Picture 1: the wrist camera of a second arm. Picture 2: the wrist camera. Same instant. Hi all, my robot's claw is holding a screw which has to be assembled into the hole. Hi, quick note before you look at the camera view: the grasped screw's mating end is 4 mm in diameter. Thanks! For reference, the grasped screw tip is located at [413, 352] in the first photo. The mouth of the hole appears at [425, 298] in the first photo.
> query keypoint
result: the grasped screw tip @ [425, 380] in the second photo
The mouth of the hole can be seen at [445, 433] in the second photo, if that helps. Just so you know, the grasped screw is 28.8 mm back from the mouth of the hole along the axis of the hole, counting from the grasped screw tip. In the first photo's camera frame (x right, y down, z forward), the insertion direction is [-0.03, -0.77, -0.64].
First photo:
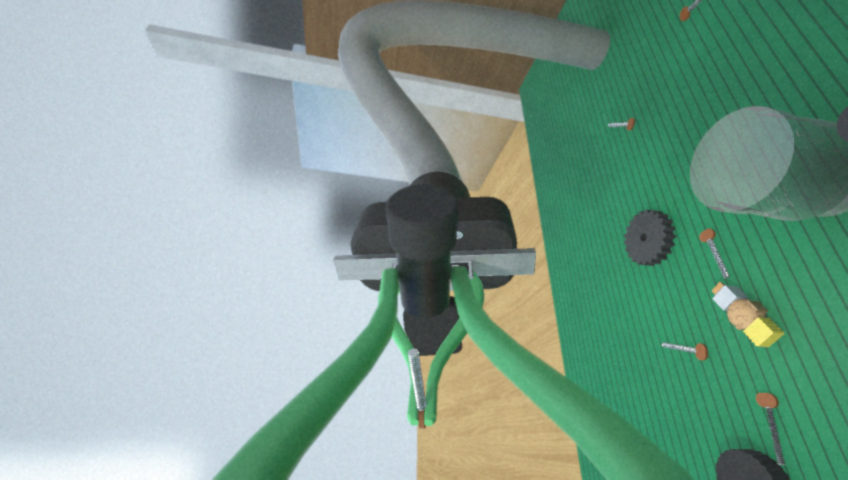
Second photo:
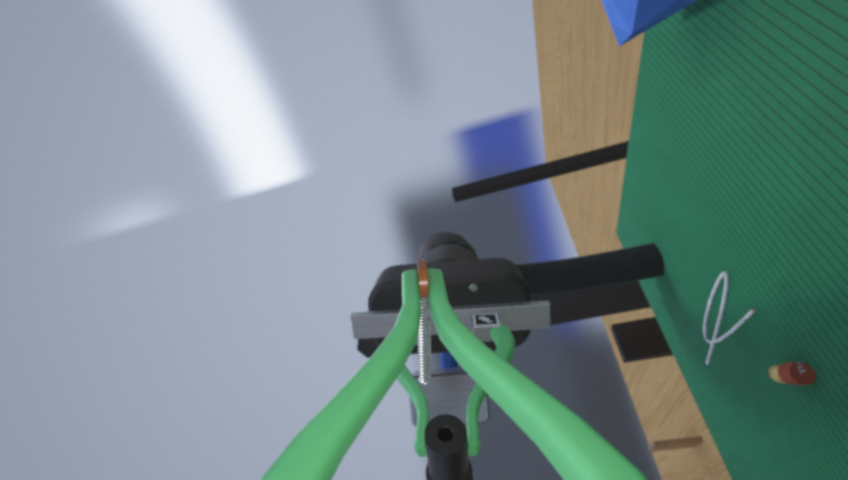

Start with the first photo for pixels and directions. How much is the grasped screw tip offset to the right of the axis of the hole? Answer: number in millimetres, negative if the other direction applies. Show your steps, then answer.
Tip at [413, 352], hole at [425, 298]
Gap along the axis ≈ 28.8 mm
Pushed straight in, it lands at [409, 299]
Its miss has a component of 16.0 px to the left
Scale that way ≈ 3.2 px/mm
Offset = 16.0 / 3.2 = 5.0 mm
=> -5.0
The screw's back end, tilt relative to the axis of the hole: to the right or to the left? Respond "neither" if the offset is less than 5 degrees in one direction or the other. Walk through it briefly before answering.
Tip at [413, 352]
30 mm back along its center line: [421, 402]
If it were straight, that would be at [416, 394]
The difference has a component of 4.3 px to the right
At about 2.45 px/mm, that's 4.3 / 2.45 = 1.8 mm
Its back end leans asin(1.8 / 30) = 3° that way, so its tip points to the left
=> neither
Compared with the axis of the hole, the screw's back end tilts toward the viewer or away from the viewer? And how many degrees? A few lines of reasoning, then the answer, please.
Tip at [413, 352]
30 mm back along its center line: [421, 402]
If it were straight, that would be at [416, 394]
The difference has a component of 8.6 px toward the viewer
At about 2.35 px/mm, that's 8.6 / 2.35 = 3.7 mm
Its back end leans asin(3.7 / 30) = 7° that way, so its tip points away from the viewer
=> 7 degrees toward
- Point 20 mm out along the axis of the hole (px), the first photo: [426, 337]
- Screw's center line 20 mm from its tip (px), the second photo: [424, 328]
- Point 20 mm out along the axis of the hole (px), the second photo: [442, 397]
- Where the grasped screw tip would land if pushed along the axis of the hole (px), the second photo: [431, 433]
